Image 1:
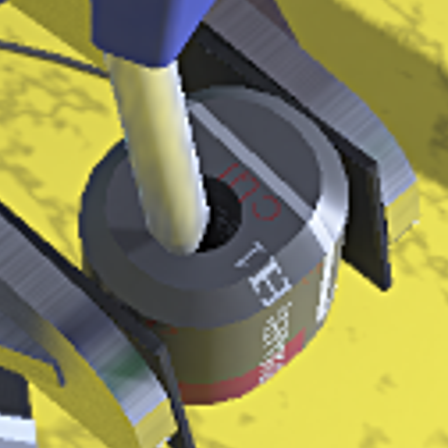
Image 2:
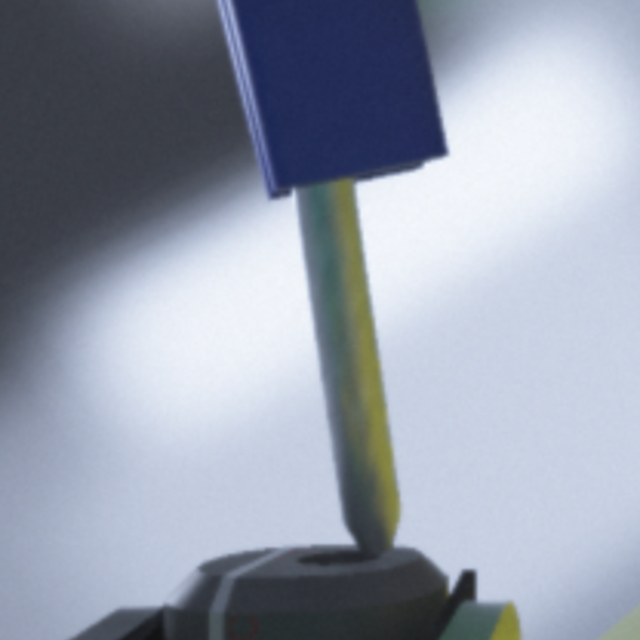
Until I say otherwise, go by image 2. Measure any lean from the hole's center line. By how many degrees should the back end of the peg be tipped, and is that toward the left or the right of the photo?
8°, toward the right.

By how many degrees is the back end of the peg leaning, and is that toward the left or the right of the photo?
8°, toward the left.

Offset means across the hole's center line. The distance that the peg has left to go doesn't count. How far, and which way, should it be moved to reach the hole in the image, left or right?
2.5 mm left

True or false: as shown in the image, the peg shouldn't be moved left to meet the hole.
False

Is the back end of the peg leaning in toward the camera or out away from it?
toward
